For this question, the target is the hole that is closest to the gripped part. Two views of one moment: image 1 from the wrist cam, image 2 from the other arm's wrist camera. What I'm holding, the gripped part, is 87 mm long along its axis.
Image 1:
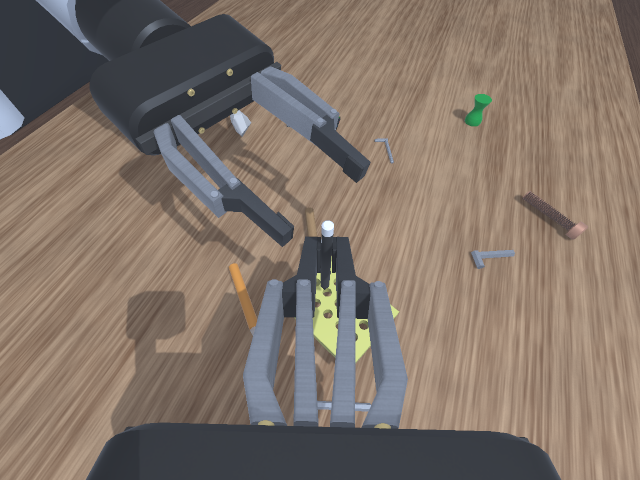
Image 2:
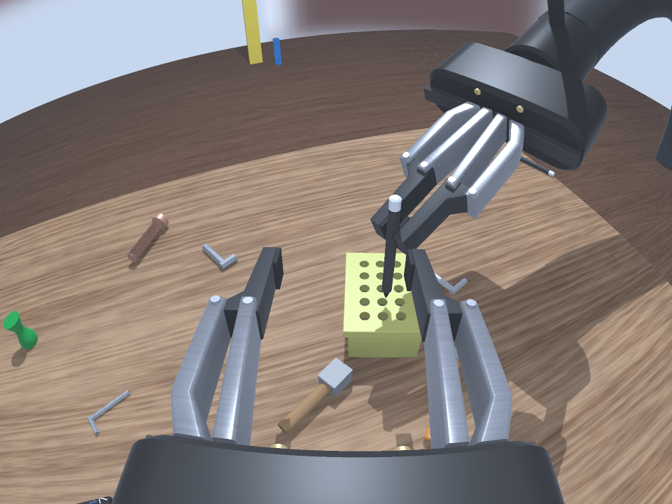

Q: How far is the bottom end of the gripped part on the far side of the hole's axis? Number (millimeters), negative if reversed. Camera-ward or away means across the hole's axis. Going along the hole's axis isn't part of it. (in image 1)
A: -0.7
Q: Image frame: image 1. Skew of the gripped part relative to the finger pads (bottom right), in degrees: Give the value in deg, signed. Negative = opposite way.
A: -1.1
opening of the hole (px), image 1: (327, 292)
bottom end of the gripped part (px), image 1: (324, 289)
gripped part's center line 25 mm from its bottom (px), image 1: (325, 275)
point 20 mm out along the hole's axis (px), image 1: (328, 281)
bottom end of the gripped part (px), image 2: (385, 298)
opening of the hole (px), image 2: (382, 302)
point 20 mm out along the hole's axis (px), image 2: (384, 283)
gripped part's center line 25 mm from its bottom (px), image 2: (388, 274)
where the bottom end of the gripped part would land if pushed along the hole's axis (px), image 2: (385, 303)
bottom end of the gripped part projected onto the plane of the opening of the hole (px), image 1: (324, 293)
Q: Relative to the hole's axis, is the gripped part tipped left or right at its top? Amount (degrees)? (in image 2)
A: 0.0 degrees
